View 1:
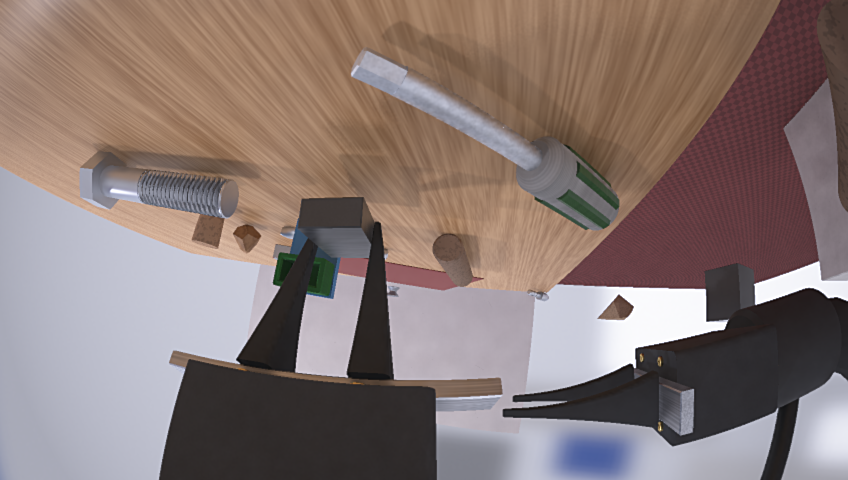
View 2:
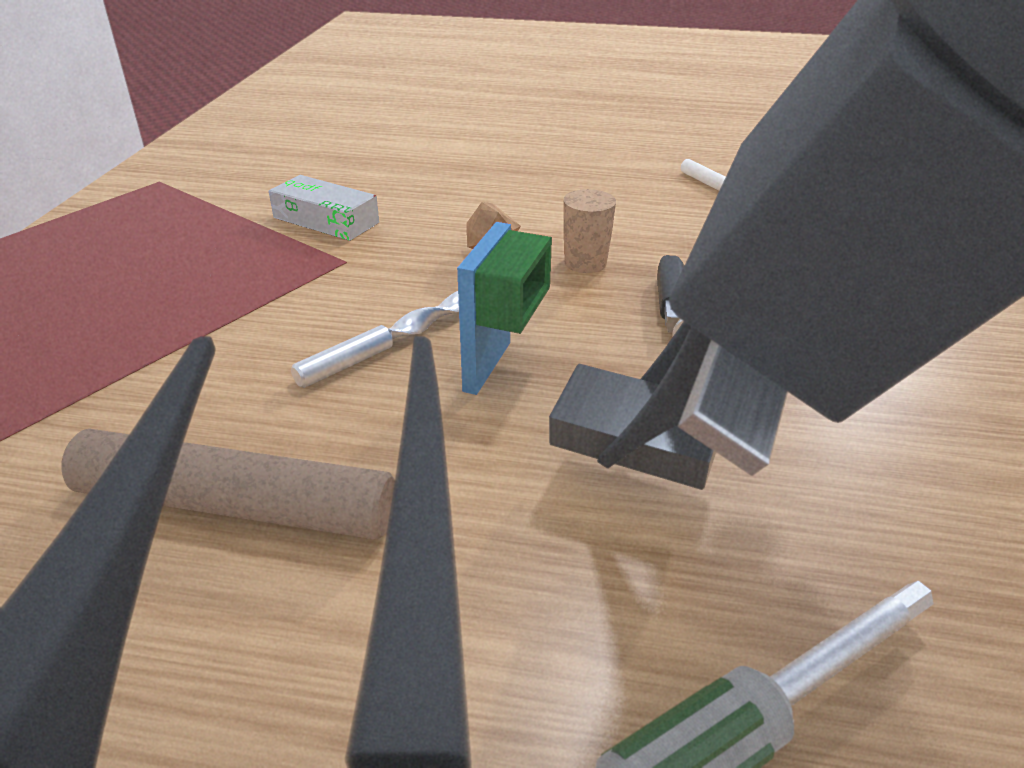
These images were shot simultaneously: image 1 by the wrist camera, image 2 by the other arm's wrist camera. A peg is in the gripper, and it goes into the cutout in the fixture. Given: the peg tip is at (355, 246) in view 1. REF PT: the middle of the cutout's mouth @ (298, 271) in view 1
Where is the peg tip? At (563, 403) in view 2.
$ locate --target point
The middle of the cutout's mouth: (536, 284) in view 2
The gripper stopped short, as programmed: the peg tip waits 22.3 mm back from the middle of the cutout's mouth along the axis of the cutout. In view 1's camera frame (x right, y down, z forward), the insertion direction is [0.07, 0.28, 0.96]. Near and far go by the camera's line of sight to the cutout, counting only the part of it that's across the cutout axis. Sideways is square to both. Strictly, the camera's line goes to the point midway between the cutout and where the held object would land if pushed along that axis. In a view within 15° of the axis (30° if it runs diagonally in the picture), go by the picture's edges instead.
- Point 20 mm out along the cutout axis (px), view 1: (282, 264)
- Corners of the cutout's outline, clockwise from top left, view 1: (282, 258), (319, 263), (315, 286), (278, 279)
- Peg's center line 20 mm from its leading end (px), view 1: (346, 234)
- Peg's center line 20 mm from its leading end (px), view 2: (627, 420)
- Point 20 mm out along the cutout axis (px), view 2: (594, 295)
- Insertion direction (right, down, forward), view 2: [-0.94, -0.21, 0.27]
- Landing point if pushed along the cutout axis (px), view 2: (493, 387)
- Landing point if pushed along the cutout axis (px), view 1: (366, 256)
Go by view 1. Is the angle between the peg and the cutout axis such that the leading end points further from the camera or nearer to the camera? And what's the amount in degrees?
Further, 3°
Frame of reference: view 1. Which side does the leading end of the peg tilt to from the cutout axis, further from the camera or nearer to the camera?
Further
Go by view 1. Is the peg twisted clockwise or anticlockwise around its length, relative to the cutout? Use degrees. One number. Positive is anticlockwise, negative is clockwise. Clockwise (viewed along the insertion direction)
7
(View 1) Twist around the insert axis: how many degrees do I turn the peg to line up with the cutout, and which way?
7°, clockwise
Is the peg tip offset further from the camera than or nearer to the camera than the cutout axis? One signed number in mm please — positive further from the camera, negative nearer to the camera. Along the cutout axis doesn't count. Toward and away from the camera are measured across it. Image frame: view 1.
-32.5
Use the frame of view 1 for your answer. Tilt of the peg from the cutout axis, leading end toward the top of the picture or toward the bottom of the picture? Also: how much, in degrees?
Down, 2°
